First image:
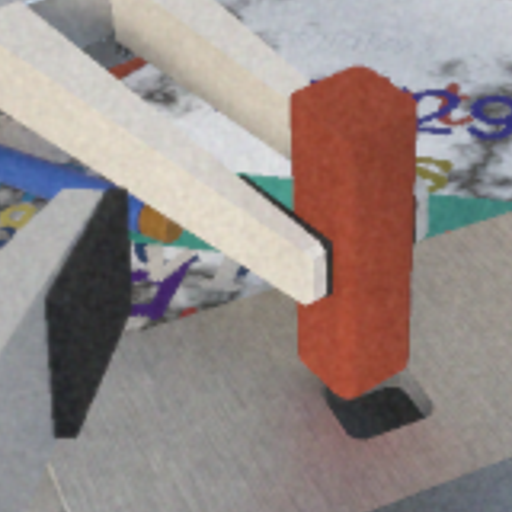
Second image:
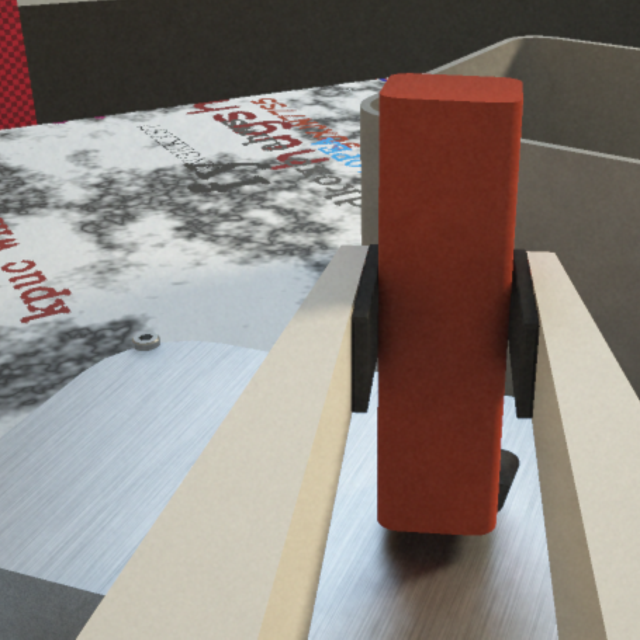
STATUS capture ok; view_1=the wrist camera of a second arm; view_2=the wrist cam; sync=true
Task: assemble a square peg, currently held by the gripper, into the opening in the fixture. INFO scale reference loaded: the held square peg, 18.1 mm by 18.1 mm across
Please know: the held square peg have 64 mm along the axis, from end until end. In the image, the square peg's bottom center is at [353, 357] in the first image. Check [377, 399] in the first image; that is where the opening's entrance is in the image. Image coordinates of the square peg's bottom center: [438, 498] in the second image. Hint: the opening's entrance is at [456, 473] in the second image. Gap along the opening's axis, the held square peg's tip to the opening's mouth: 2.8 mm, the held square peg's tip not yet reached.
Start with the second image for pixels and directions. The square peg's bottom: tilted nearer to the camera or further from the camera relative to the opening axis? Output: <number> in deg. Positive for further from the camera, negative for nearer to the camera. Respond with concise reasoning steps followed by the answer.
Bottom at [438, 498]
50 mm back along its center line: [449, 189]
If it were straight, that would be at [449, 197]
The difference has a component of 9.2 px further from the camera
At about 2.61 px/mm, that's 9.2 / 2.61 = 3.5 mm
Its tail end leans asin(3.5 / 50) = 4° that way, so its bottom points nearer to the camera
Final answer: -4

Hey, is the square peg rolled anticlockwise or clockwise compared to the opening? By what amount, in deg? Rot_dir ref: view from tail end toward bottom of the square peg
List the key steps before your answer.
Across its bottom, its midline runs from [381, 494] to [496, 502]
Matched to the opening, that would run from [384, 487] to [495, 509]
So it's rolled about 13° anticlockwise
Final answer: anticlockwise, 13°

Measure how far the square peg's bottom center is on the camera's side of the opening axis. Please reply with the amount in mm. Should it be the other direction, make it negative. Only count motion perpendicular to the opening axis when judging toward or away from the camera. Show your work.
The second image: bottom at [438, 498], opening at [456, 473]
The first image: bottom at [353, 357], opening at [377, 399]
Let g be the gap along the axis, d the offset away from the second image's camera, and s the offset to the right in the second image
s ≈ -2.6 mm
In the second image it looks -3.9 mm out along the axis: 0.8 g + 0.6 d + 0.01 s = -3.9
In the first image it looks 8.7 mm out along the axis: 0.72 g - 0.54 d - 0.43 s = 8.7
Solving: g = 2.8 mm, d = -10.2 mm
Final answer: +10.2

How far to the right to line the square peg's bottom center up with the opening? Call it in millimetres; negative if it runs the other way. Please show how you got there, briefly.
Bottom at [438, 498], opening at [456, 473]
Gap along the axis ≈ 2.8 mm
Pushed straight in, it lands at [438, 512]
Its miss has a component of 16.1 px to the left
Scale that way ≈ 6.18 px/mm
Offset = 16.1 / 6.18 = 2.6 mm
Final answer: +2.6

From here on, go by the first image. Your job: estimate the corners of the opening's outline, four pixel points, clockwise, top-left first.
[314, 385], [398, 356], [440, 412], [354, 444]

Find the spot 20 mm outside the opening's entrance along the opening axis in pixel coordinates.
[373, 323]

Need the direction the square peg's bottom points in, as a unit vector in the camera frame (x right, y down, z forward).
[-0.02, 0.74, 0.67]

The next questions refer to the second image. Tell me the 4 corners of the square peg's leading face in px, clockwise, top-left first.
[387, 463], [497, 470], [496, 537], [373, 529]

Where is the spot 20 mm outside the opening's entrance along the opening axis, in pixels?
[460, 370]

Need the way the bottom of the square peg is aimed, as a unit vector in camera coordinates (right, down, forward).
[-0.03, 0.92, 0.39]

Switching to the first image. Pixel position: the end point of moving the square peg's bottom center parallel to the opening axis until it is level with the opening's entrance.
[354, 368]
